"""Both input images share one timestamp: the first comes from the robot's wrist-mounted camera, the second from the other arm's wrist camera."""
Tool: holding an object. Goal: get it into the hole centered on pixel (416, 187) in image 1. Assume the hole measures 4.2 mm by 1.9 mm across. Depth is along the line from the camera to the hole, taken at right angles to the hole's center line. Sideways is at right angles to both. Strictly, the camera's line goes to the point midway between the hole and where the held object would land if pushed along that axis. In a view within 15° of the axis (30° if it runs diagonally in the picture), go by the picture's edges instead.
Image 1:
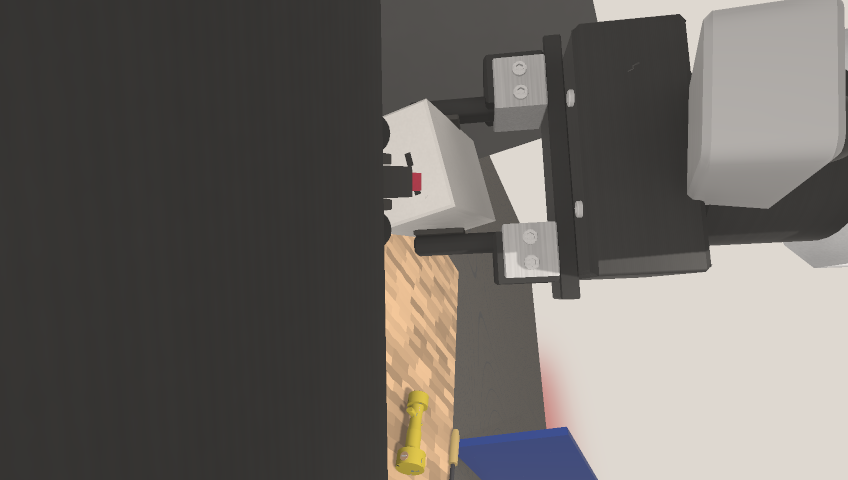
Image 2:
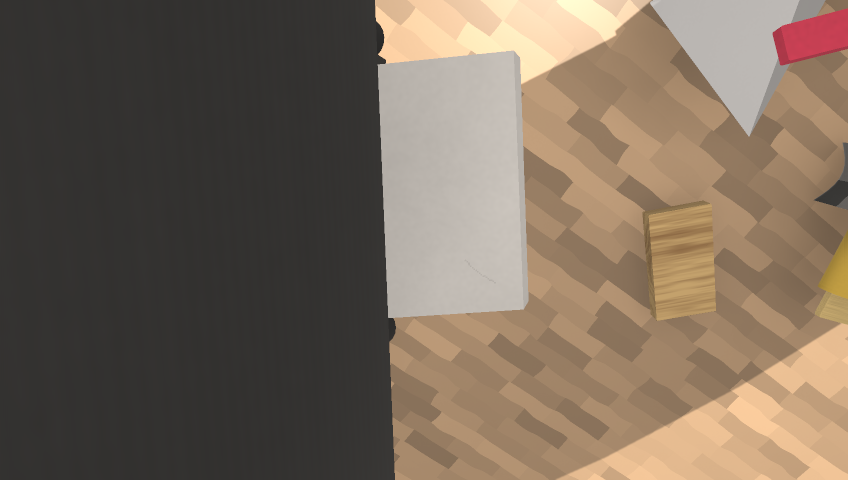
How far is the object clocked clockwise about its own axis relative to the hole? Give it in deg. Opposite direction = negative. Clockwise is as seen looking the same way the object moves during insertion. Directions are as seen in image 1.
18
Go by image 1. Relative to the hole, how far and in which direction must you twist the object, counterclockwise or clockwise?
Twist it 18° counterclockwise.
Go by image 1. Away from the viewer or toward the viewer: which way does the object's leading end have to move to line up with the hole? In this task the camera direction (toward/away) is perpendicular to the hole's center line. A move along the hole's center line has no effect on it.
Away
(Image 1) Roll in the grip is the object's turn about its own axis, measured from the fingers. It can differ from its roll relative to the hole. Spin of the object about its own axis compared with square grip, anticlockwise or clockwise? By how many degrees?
0°
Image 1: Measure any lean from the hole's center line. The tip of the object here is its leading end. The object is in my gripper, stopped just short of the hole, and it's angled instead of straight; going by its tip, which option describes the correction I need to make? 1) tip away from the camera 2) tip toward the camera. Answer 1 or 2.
2
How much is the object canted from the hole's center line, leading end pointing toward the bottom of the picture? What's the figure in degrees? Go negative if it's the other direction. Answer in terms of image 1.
-7
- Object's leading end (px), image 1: [418, 181]
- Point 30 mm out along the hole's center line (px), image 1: [369, 170]
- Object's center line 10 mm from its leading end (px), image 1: [402, 181]
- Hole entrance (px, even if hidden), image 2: [513, 119]
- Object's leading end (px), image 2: [780, 46]
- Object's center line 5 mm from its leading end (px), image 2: [827, 34]
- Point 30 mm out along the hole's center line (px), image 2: [734, 99]
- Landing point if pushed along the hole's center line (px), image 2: [522, 72]
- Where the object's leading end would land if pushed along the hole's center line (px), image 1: [454, 197]
